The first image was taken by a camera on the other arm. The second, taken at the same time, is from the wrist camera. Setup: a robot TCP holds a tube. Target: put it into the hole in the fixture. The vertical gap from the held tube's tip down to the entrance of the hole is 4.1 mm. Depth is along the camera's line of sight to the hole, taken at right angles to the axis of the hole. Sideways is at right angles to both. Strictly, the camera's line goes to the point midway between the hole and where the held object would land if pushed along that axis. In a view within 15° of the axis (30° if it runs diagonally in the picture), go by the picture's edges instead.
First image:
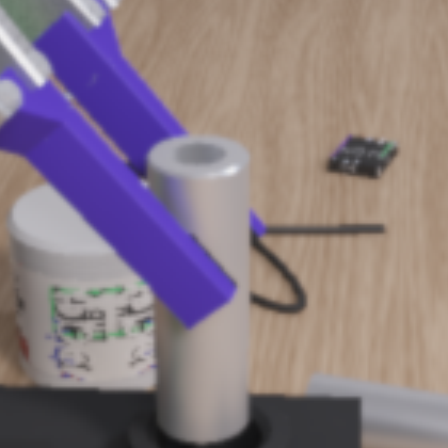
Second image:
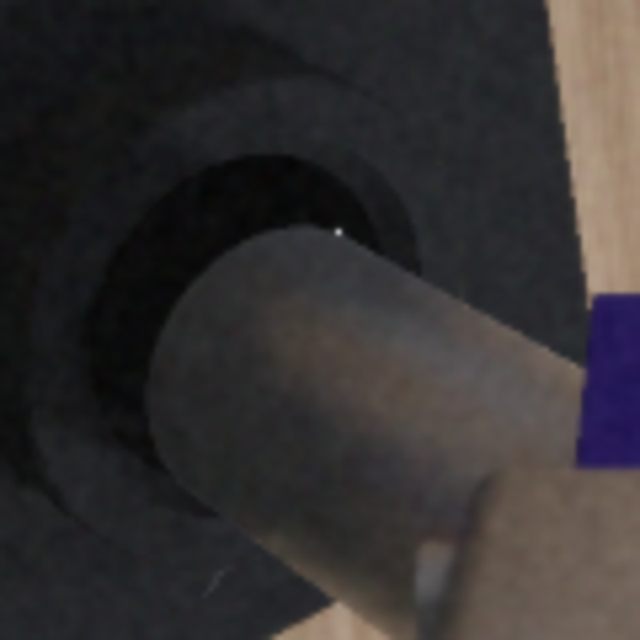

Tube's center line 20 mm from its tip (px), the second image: [449, 481]
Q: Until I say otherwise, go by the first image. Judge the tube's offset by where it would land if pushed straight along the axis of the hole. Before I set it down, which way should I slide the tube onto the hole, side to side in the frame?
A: Right
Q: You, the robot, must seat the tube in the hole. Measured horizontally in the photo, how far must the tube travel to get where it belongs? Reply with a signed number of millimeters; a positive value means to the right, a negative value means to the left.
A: +1.3 mm
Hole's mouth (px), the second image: [256, 329]
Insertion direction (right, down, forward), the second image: [-0.69, -0.25, 0.68]
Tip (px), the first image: [202, 416]
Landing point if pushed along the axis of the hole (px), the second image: [244, 349]
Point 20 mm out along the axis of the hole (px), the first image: [207, 353]
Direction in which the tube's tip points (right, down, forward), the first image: [0.02, 0.83, 0.56]
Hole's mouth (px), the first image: [208, 428]
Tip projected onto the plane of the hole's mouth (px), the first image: [202, 431]
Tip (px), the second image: [276, 370]
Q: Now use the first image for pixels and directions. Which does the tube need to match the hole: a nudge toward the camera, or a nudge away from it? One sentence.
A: It needs a nudge away from the camera.
